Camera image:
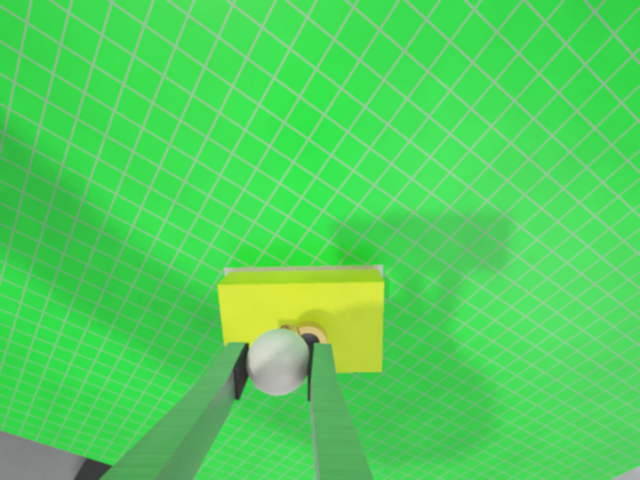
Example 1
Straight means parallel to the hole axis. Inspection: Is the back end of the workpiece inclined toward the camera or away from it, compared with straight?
The back end is inclined 7.2° toward the camera.
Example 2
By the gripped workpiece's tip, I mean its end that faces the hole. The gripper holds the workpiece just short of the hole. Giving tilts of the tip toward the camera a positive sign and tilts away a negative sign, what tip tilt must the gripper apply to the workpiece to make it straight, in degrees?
+7.2°
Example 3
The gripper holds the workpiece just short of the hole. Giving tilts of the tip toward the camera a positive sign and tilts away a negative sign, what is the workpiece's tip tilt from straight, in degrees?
-7.2°
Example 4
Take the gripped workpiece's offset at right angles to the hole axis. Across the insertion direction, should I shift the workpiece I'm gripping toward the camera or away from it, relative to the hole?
I should shift it away from the camera.
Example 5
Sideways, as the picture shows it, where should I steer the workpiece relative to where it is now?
Further right
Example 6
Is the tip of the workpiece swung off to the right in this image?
Yes.
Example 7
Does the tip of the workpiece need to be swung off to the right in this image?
No.
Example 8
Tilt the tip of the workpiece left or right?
Left
